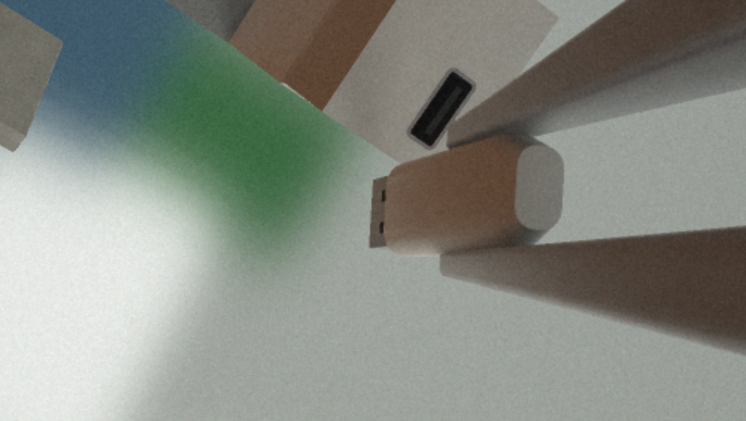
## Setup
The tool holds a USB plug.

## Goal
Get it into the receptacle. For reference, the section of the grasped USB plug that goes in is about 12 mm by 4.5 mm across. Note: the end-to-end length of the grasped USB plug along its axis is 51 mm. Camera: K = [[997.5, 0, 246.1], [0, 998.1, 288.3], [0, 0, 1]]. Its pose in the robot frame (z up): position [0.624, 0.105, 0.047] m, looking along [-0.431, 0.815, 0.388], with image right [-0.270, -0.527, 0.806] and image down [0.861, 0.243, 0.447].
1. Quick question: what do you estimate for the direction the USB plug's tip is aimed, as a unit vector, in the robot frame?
[-0.36, 0.92, 0.18]
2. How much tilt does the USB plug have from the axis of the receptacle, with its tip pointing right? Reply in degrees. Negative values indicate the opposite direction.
-2
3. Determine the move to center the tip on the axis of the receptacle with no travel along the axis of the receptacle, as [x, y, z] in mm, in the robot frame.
[-15.3, -13.3, 0.8]
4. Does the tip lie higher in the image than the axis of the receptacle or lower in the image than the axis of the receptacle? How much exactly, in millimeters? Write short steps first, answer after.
Tip at [382, 215], receptacle at [441, 109]
Gap along the axis ≈ 6.3 mm
Pushed straight in, it lands at [370, 203]
Its miss has a component of 90.5 px toward the bottom of the picture
Scale that way ≈ 5.55 px/mm
Offset = 90.5 / 5.55 = 16.3 mm
Answer: Lower, 16.3 mm
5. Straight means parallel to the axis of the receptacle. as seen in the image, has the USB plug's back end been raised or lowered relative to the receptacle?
it's been raised.
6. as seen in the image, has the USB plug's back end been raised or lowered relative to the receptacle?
it's been raised.
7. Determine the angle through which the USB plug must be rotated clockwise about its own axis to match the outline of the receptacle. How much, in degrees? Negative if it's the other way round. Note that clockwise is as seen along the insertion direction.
25
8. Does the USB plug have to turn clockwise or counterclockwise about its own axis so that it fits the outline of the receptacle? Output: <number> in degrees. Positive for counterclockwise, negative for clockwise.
-25
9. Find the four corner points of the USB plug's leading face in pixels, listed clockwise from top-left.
[372, 179], [396, 181], [392, 250], [368, 248]
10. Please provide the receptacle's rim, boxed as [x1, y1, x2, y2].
[409, 70, 473, 147]
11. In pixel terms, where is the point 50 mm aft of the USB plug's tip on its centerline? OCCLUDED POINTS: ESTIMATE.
[535, 188]
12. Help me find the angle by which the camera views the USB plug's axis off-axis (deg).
22°
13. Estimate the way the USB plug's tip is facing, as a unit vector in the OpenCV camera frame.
[-0.25, -0.01, 0.97]
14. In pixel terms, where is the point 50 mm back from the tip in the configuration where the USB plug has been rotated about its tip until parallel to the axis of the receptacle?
[517, 338]
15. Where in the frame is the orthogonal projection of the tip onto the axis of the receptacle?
[456, 117]
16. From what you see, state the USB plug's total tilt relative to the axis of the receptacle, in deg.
22°
